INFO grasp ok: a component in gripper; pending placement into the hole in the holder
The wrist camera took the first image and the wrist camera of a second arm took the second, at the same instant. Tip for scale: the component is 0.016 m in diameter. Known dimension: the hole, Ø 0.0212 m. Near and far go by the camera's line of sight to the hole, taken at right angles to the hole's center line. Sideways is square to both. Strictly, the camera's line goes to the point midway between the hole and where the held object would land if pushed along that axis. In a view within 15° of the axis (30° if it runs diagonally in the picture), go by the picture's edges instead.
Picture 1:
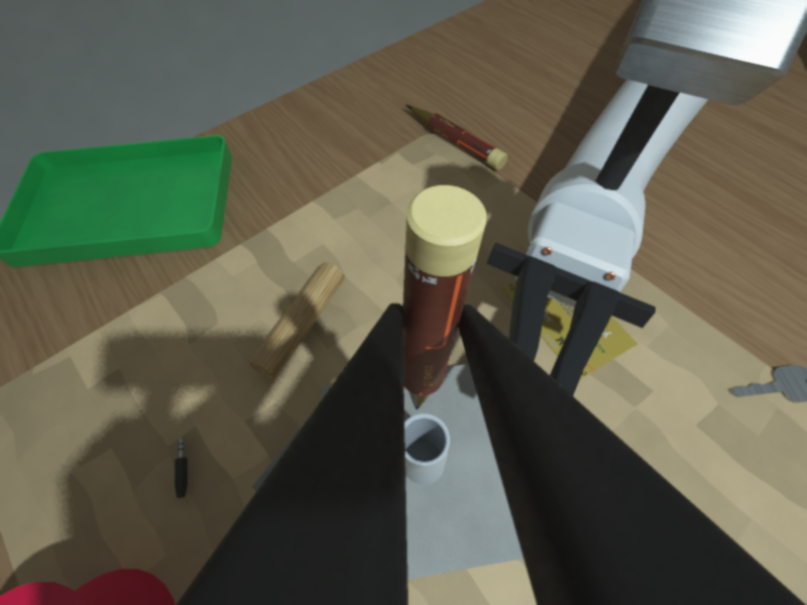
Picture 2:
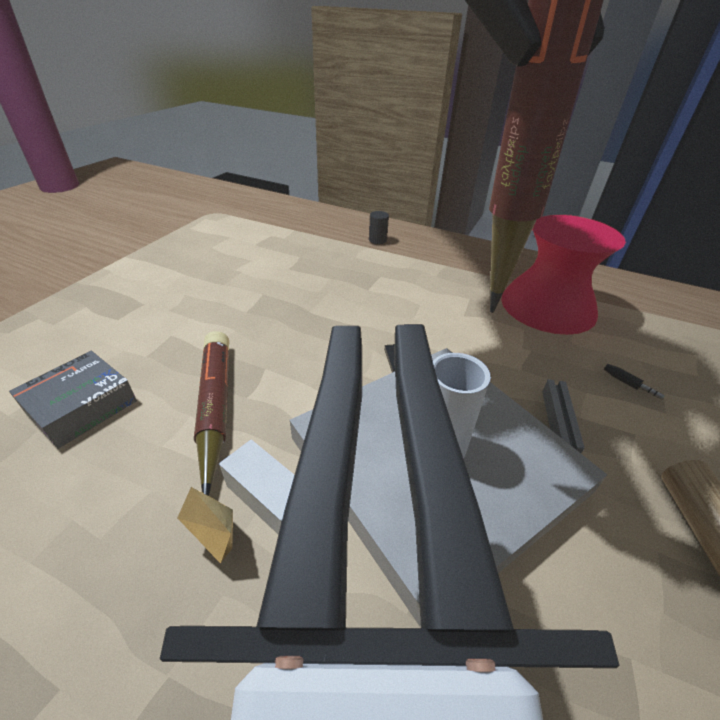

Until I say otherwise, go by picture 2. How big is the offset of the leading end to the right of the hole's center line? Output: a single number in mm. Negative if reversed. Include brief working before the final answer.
Leading end at [492, 311], hole at [460, 371]
Gap along the axis ≈ 33.0 mm
Pushed straight in, it lands at [473, 376]
Its miss has a component of 13.8 px to the right
Scale that way ≈ 2.44 px/mm
Offset = 13.8 / 2.44 = 5.7 mm
=> +5.7
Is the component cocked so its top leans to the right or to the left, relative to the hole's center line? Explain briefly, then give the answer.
Leading end at [492, 311]
50 mm back along its center line: [525, 169]
If it were straight, that would be at [533, 168]
The difference has a component of 7.4 px to the left
At about 3.63 px/mm, that's 7.4 / 3.63 = 2.0 mm
Its top leans asin(2.0 / 50) = 2° that way, so its leading end points to the right
=> Left
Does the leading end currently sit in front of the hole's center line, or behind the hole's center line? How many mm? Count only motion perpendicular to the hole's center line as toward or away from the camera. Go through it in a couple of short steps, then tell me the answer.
Picture 2: leading end at [492, 311], hole at [460, 371]
Picture 1: leading end at [416, 407], hole at [424, 438]
Let g be the gap along the axis, d the offset away from picture 2's camera, and s the offset to the right in picture 2
s ≈ 5.7 mm
In picture 2 it looks 24.4 mm out along the axis: 0.76 g + 0.65 d - 0.01 s = 24.4
In picture 1 it looks 12.7 mm out along the axis: 0.25 g - 0.71 d + 0.66 s = 12.7
Solving: g = 33.0 mm, d = -1.0 mm
=> 1.0 mm in front
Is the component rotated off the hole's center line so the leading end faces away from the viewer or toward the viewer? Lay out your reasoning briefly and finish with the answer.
Leading end at [492, 311]
50 mm back along its center line: [525, 169]
If it were straight, that would be at [533, 168]
The difference has a component of 1.8 px toward the viewer
At about 1.01 px/mm, that's 1.8 / 1.01 = 1.8 mm
Its top leans asin(1.8 / 50) = 2° that way, so its leading end points away from the viewer
=> Away
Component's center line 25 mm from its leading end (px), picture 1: [420, 387]
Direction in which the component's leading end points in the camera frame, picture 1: [-0.02, 0.52, 0.86]
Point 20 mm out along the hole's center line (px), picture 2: [469, 334]
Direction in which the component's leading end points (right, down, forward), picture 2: [0.02, 0.74, 0.67]
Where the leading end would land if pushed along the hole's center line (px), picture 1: [417, 429]
